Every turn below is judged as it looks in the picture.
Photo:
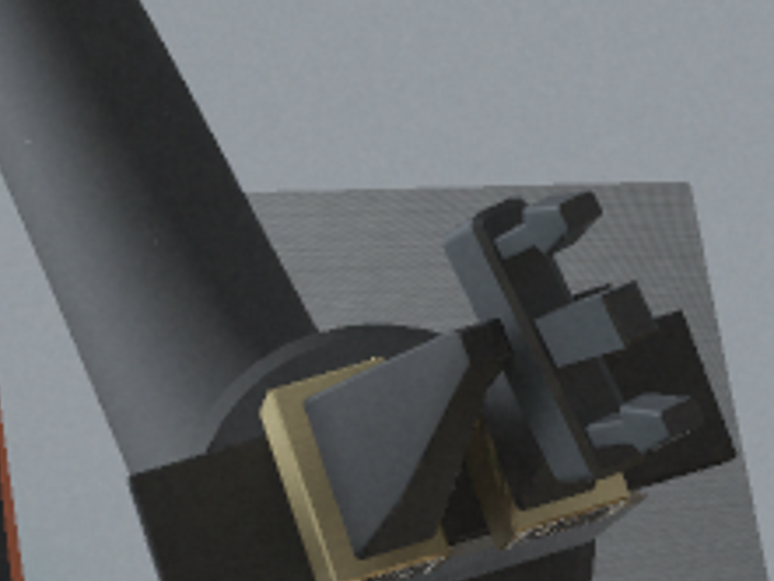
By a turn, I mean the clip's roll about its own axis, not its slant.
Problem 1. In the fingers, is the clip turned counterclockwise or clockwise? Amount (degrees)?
counterclockwise, 8.2°
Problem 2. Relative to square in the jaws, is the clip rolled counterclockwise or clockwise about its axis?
counterclockwise
